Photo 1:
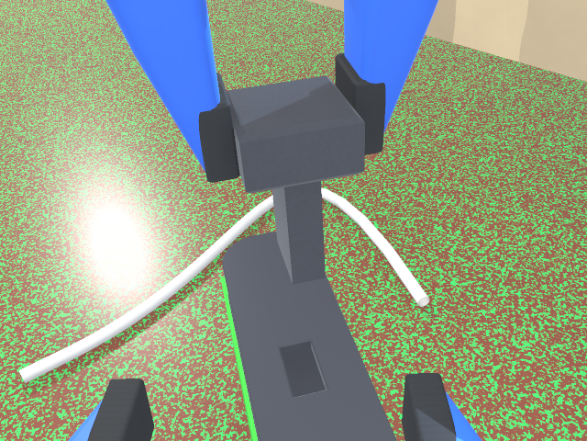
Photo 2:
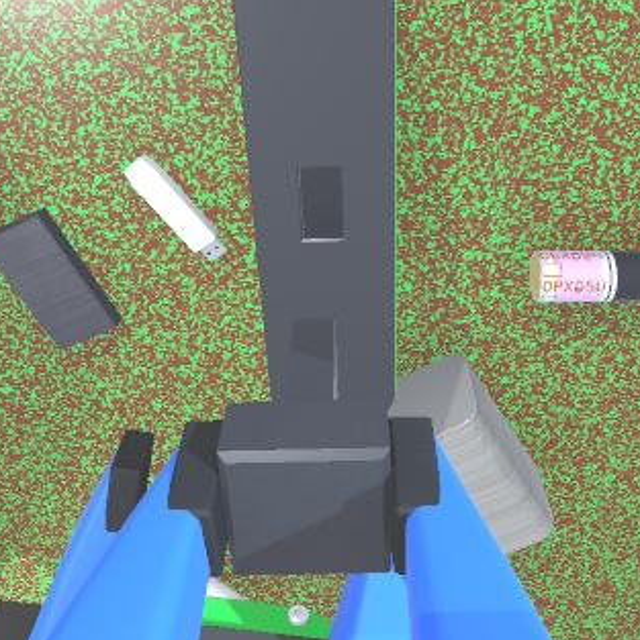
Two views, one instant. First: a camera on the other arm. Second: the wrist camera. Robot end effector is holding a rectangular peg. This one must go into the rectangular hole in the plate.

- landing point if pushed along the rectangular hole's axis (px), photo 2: (323, 238)
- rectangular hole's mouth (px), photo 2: (321, 204)

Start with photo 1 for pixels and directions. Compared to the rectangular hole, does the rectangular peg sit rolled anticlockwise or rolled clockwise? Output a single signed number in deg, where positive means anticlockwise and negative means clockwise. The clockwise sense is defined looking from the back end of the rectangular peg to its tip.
0
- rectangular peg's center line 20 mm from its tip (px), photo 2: (311, 438)

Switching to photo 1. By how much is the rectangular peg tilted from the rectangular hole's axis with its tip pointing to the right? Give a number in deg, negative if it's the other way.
0
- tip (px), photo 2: (316, 357)

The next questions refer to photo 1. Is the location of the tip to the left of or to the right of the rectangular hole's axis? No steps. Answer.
right

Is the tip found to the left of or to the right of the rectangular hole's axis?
right
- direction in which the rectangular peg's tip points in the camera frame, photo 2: [0.01, -0.42, 0.91]
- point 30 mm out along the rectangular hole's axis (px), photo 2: (316, 273)
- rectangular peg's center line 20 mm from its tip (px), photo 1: (294, 176)
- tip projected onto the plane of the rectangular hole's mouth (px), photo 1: (310, 391)
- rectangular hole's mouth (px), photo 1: (302, 366)
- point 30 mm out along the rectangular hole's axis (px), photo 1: (294, 282)
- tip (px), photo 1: (300, 258)

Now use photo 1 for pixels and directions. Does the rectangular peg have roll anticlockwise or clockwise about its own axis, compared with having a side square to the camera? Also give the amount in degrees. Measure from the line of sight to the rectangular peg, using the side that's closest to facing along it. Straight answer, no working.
11° anticlockwise

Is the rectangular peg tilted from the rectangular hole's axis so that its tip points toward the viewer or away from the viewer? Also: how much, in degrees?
1° toward
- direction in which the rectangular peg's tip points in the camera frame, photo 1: [0.07, 0.82, 0.57]

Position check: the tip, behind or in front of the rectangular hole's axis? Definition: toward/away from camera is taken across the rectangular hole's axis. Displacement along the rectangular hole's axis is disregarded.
in front
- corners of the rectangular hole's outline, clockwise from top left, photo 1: (279, 346), (310, 339), (327, 388), (293, 396)
